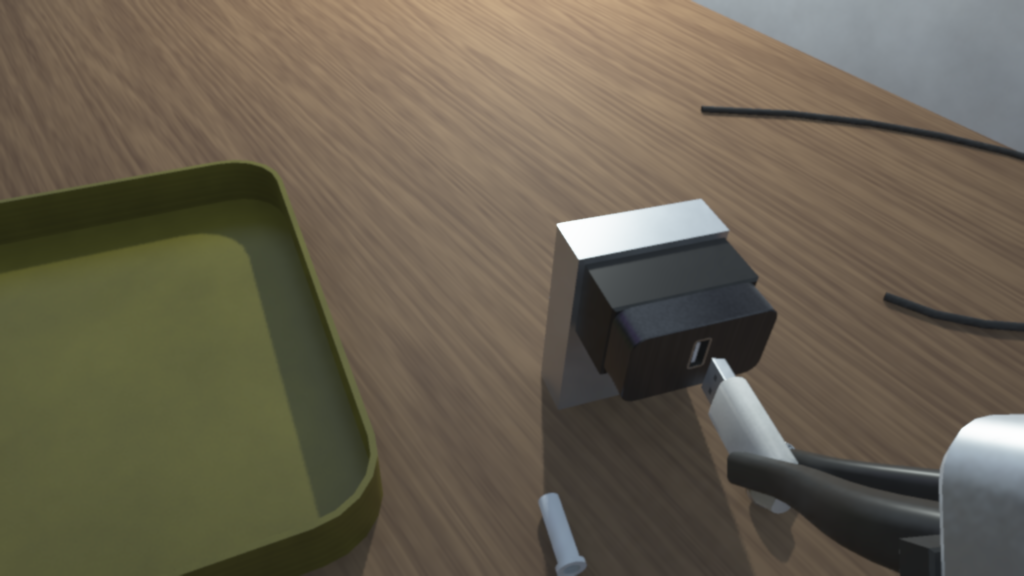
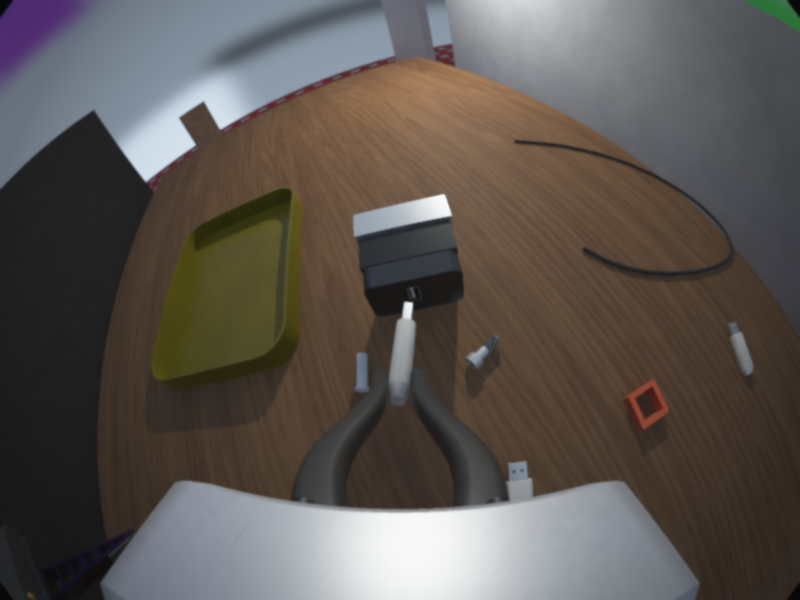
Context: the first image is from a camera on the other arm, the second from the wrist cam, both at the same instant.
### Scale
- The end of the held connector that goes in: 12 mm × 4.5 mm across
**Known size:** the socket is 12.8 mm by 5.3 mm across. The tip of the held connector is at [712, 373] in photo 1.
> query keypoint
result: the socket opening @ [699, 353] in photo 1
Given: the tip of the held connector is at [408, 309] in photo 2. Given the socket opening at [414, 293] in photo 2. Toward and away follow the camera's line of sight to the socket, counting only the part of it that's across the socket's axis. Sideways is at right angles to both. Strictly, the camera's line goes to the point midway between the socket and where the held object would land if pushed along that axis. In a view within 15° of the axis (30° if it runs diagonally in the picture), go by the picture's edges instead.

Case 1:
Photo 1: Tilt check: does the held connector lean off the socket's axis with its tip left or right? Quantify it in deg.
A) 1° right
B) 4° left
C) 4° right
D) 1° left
C
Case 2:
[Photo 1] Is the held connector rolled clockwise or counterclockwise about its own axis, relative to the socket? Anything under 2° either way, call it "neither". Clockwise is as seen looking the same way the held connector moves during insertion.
clockwise
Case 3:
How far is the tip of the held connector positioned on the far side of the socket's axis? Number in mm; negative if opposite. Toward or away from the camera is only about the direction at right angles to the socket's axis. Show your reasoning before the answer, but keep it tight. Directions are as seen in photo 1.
Photo 1: tip at [712, 373], socket at [699, 353]
Photo 2: tip at [408, 309], socket at [414, 293]
Let g be the gap along the axis, d the offset away from photo 1's camera, and s the offset to the right in photo 1
s ≈ -0.1 mm
In photo 1 it looks 7.4 mm out along the axis: 0.85 g + 0.53 d = 7.4
In photo 2 it looks -4.4 mm across the axis (right is positive): 0.61 d + 0.79 s = -4.4
Solving: g = 13.1 mm, d = -7.1 mm
So: -7.1
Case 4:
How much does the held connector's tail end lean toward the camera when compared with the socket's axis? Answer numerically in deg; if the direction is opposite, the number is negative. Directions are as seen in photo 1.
14
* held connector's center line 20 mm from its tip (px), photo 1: [737, 416]
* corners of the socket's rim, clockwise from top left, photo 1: [696, 342], [710, 338], [701, 364], [688, 367]
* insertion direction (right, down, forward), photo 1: [-0.32, -0.65, 0.69]
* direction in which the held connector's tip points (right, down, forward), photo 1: [-0.14, -0.54, 0.83]
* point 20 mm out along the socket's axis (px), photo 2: [419, 324]
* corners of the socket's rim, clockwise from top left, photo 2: [408, 288], [417, 286], [420, 298], [411, 300]
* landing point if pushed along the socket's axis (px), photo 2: [405, 289]
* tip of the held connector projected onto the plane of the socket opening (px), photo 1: [692, 344]
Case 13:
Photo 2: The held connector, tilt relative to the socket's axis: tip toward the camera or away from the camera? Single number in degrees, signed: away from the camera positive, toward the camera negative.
9
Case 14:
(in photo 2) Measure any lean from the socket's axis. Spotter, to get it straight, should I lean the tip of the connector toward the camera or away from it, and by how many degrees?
Toward the camera, 9°
